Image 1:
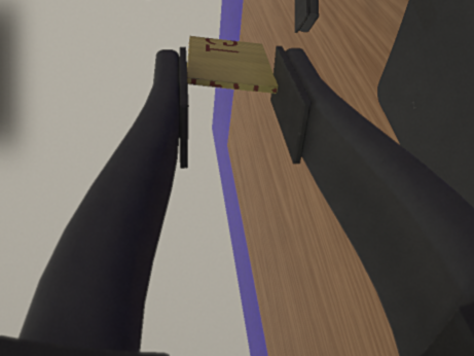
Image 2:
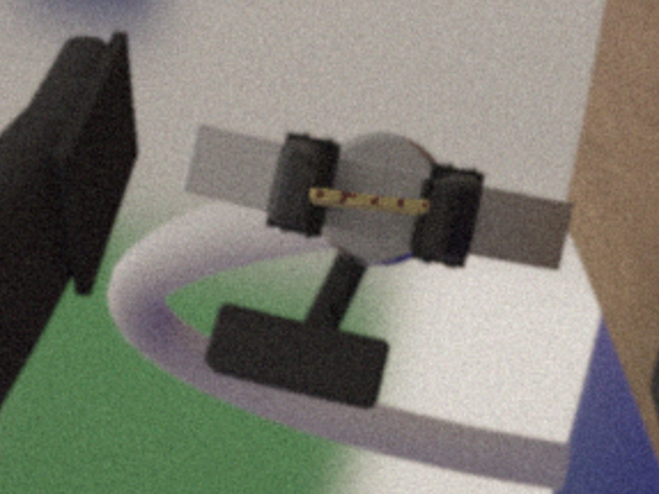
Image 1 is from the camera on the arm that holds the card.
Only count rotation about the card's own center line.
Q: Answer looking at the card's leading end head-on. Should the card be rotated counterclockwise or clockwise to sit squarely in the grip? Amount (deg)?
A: clockwise, 6.3°
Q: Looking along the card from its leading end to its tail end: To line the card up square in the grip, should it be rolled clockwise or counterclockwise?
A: clockwise
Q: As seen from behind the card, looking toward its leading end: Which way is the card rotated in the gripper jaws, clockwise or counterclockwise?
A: clockwise
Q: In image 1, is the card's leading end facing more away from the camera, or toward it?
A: away
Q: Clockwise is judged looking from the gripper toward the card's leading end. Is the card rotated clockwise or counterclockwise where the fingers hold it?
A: clockwise
